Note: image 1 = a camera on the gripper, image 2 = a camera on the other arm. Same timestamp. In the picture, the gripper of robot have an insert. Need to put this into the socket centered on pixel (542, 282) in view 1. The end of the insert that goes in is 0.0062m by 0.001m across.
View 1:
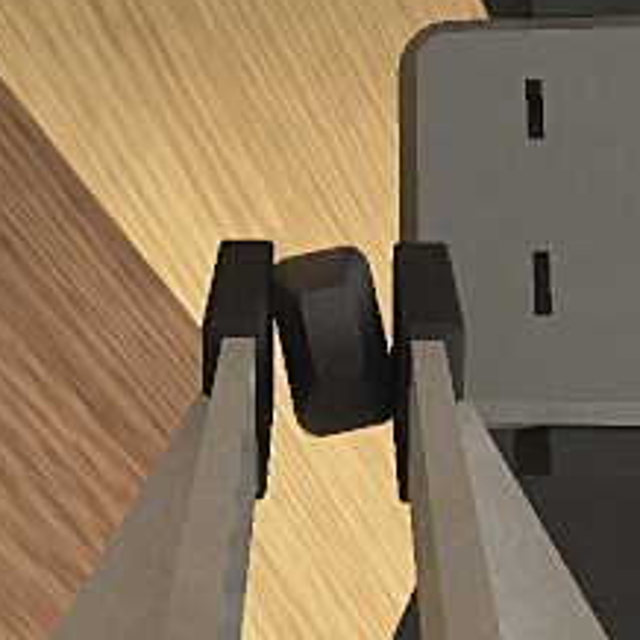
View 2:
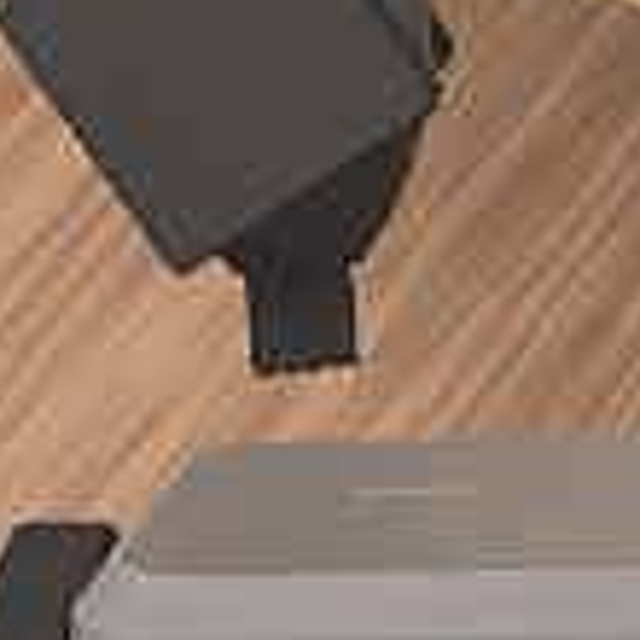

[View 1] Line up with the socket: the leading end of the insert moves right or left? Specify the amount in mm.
Right, 22.9 mm
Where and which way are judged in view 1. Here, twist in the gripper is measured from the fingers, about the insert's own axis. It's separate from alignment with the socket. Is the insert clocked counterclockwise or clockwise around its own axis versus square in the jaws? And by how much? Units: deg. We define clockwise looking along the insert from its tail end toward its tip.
Counterclockwise, 13°
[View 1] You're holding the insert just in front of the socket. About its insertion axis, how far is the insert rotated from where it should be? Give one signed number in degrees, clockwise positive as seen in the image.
-13°
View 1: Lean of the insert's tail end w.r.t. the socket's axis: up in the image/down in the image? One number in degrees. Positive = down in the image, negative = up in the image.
3
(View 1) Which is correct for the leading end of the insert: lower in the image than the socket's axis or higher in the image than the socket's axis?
Lower
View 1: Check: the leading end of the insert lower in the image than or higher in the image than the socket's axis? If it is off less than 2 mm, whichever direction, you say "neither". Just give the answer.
Lower
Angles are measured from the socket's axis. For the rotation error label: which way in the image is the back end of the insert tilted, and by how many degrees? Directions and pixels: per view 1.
Right, 5°
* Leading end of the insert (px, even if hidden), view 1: (332, 349)
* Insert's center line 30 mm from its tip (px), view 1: (332, 333)
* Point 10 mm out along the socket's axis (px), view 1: (547, 268)
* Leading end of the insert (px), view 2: (306, 370)
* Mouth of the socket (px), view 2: (414, 491)
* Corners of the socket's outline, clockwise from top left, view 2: (344, 488), (485, 486), (484, 494), (341, 496)
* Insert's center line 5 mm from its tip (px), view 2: (299, 287)
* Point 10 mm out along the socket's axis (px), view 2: (409, 291)
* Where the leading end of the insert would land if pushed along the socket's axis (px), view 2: (307, 409)
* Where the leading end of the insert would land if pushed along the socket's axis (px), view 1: (334, 351)
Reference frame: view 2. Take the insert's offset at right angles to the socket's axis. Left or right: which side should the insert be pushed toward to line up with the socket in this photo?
right
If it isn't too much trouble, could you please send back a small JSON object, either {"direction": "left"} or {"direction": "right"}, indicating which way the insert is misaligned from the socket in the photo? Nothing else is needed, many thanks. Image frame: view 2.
{"direction": "left"}
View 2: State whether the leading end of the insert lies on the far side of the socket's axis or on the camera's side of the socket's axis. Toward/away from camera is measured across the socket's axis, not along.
Far side
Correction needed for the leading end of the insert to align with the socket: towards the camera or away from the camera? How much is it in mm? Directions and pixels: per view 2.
Towards, 23.3 mm
